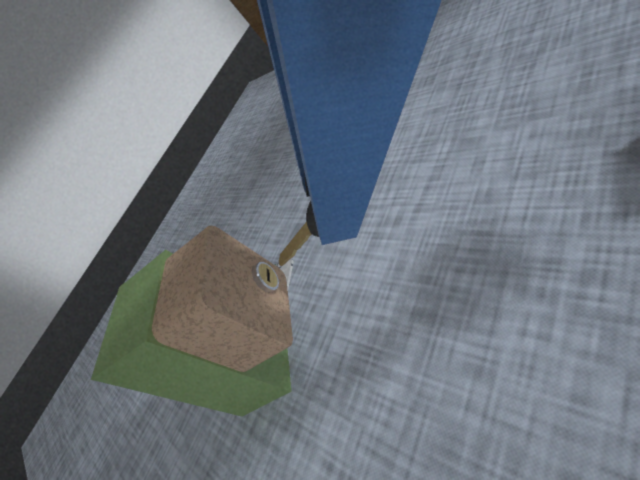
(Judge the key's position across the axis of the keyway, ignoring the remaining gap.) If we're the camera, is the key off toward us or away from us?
away from us
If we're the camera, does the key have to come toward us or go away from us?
toward us
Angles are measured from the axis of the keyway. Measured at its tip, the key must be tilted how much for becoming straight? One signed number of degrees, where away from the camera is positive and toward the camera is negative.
-13.4°
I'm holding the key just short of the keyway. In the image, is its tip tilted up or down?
Down
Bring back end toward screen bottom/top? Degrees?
Toward screen bottom, 12.5°
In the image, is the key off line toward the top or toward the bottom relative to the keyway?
Toward the top
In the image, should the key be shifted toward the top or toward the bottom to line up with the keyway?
Toward the bottom
